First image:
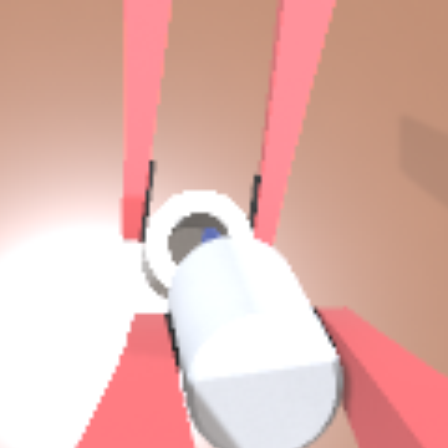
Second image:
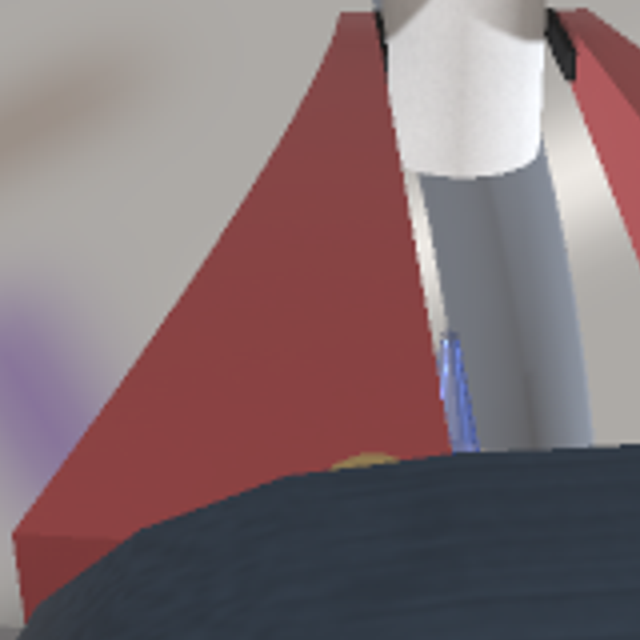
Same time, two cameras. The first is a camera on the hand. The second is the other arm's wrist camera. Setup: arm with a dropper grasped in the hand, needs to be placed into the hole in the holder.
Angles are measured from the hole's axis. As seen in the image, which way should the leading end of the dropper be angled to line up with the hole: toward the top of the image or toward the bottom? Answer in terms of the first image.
bottom

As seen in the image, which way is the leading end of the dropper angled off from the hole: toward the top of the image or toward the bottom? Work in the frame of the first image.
top

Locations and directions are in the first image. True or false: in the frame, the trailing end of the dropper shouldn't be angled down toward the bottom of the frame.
True
